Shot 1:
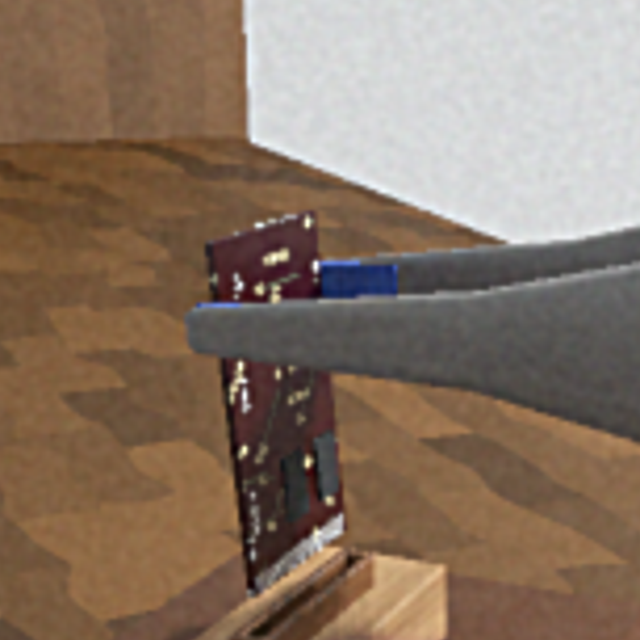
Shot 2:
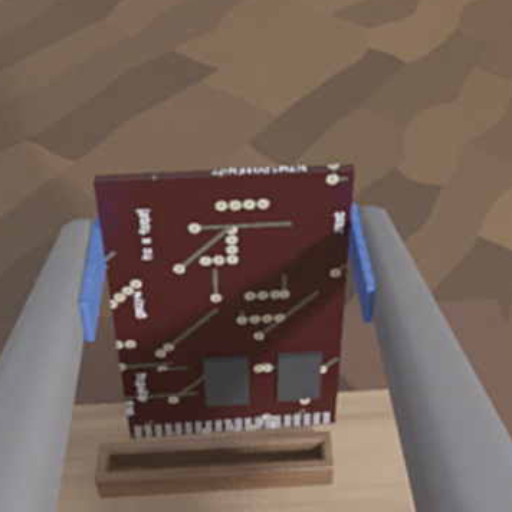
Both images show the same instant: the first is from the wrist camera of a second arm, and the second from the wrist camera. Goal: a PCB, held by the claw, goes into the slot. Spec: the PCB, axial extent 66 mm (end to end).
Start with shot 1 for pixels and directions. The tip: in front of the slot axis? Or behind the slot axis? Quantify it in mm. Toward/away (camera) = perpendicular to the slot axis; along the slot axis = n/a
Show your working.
Shot 1: tip at (300, 562), slot at (306, 592)
Shot 2: tip at (234, 428), slot at (215, 455)
Let g be the gap along the axis, d the offset away from shot 1's camera, and s the offset to the right in shot 1
s ≈ -0.9 mm
In shot 1 it looks 6.1 mm out along the axis: 0.92 g + 0.4 d = 6.1
In shot 2 it looks 4.3 mm across the axis (right is positive): 0.94 d + 0.35 s = 4.3
Solving: g = 4.5 mm, d = 4.9 mm
Final answer: 4.9 mm behind
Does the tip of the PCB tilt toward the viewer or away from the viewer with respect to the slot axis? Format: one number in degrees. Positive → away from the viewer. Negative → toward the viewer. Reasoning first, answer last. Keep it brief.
If it were straight, the PCB would be seen about 68° from end-on
It's seen about 71° from end-on
Its tail end leans 71 - 68 = 3° away from the viewer, so its tip points toward the viewer
Final answer: -3
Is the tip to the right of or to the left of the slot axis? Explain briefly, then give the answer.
Tip at (300, 562), slot at (306, 592)
Gap along the axis ≈ 4.5 mm
Pushed straight in, it lands at (301, 582)
Its miss has a component of 4.6 px to the left
Scale that way ≈ 5.08 px/mm
Offset = 4.6 / 5.08 = 0.9 mm
Final answer: Left
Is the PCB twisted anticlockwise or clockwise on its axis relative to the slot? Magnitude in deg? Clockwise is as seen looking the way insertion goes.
2 degrees anticlockwise
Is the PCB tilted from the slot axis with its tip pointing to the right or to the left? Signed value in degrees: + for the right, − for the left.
4
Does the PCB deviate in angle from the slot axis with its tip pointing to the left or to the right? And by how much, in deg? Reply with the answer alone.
4 degrees right
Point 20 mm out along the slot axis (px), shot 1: (303, 497)
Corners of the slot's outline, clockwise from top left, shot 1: (243, 633), (346, 553), (361, 555), (260, 636)
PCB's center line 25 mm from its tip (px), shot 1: (287, 441)
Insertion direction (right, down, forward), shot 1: [-0.06, 0.92, 0.39]
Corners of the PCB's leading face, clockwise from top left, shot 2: (131, 432), (333, 417), (334, 424), (131, 439)
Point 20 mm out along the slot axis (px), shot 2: (209, 401)
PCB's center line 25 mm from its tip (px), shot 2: (231, 345)
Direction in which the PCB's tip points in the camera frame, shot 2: [-0.03, 0.85, 0.52]
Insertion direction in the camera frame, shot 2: [-0.01, 0.80, 0.60]
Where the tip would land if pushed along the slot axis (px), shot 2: (234, 439)
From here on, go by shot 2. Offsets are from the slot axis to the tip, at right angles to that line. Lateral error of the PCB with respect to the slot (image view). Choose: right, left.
Right
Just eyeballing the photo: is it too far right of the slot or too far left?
It's too far right.
